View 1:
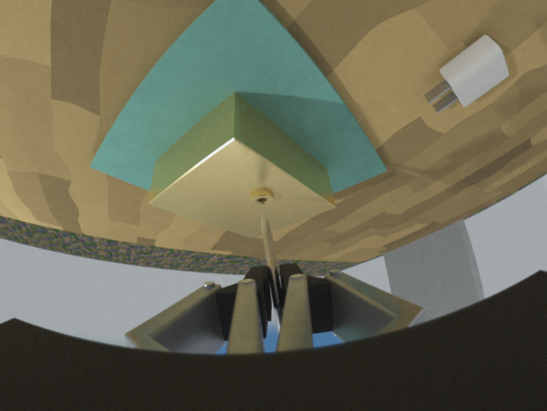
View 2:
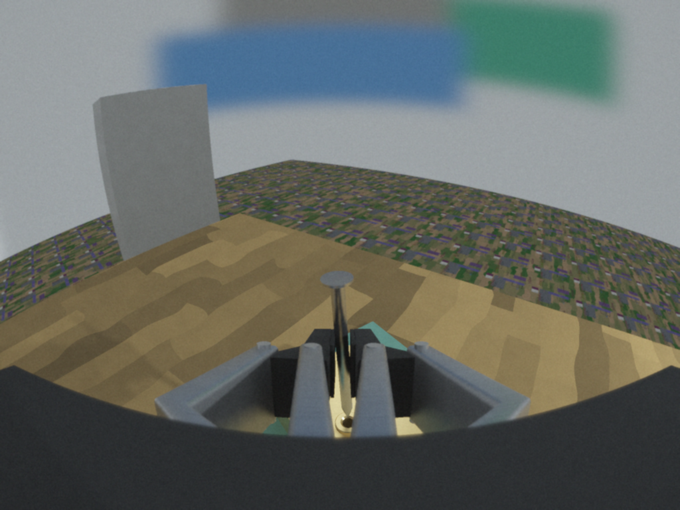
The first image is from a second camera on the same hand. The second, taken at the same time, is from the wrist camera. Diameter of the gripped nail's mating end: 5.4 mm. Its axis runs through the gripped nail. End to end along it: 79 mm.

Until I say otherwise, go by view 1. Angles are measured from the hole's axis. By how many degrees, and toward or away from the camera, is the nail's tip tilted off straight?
5 degrees, toward the camera.
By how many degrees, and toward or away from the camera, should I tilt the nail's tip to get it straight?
5 degrees, away from the camera.
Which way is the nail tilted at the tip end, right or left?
Left
